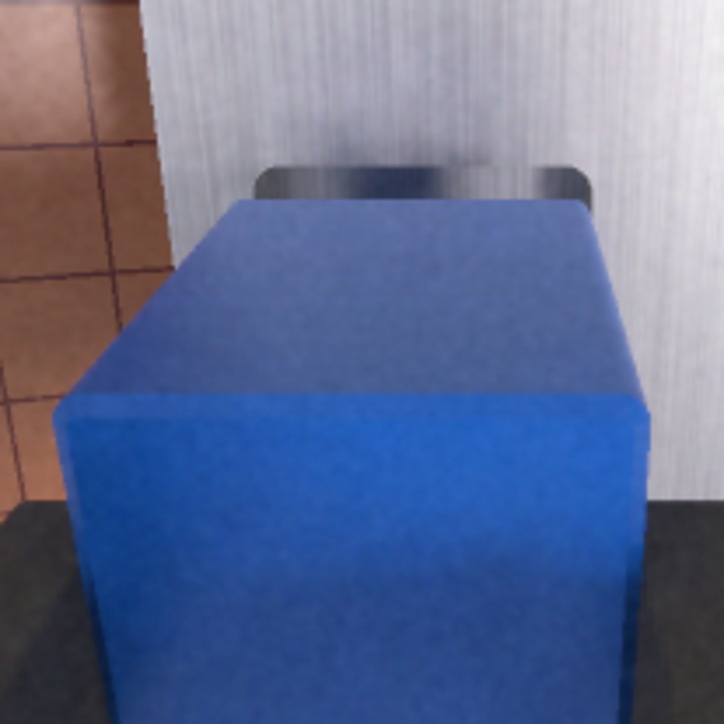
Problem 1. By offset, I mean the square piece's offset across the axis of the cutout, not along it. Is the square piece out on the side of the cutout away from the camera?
No
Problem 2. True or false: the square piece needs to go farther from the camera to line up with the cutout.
True
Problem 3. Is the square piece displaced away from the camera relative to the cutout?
No
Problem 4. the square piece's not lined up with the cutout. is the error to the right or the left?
to the left
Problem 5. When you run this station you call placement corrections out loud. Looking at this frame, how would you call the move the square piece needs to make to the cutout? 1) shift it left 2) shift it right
2
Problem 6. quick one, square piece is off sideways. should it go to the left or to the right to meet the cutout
to the right
